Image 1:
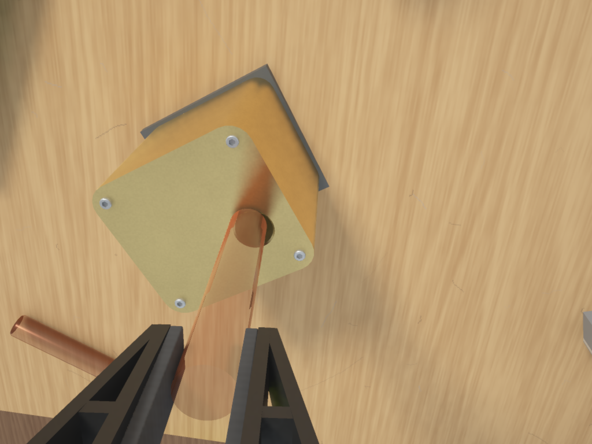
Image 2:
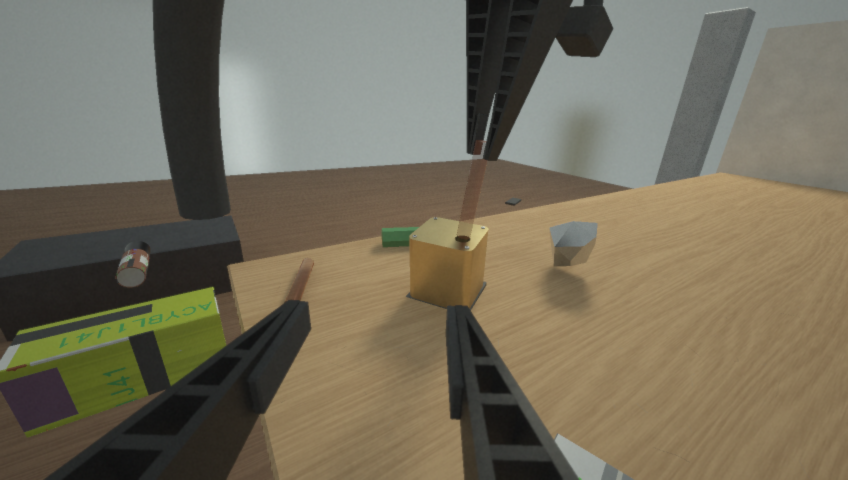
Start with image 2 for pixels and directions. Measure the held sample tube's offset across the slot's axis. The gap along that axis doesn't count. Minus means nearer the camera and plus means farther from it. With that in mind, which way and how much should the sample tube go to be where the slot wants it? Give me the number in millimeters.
-3 mm

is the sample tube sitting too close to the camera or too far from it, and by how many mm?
too far from the camera, 3 mm

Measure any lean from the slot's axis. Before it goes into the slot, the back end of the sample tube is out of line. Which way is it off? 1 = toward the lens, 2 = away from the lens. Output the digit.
2

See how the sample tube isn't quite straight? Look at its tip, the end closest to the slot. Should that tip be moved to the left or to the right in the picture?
Right

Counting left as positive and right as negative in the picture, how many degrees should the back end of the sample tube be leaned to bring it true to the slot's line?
7.9°

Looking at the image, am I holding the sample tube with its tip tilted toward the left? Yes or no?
Yes
